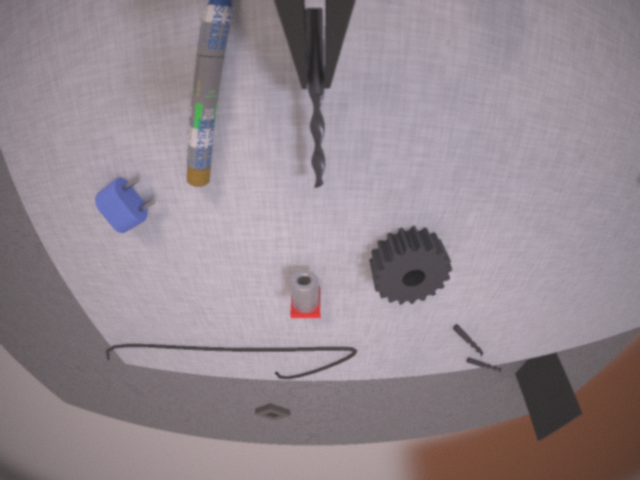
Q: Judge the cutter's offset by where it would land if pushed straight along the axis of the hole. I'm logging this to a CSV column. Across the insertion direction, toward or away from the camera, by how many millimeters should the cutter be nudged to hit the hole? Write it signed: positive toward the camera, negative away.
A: -6.5
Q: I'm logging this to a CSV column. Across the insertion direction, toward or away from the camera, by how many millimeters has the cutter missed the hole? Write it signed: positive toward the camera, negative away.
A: 6.5
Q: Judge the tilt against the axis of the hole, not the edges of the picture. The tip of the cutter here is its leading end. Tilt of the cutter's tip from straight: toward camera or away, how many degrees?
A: Away, 2°
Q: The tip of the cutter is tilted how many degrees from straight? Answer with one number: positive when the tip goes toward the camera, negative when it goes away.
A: -2°
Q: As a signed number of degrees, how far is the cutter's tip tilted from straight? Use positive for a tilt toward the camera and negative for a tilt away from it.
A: -2°
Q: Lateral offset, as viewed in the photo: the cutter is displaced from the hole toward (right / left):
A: Right
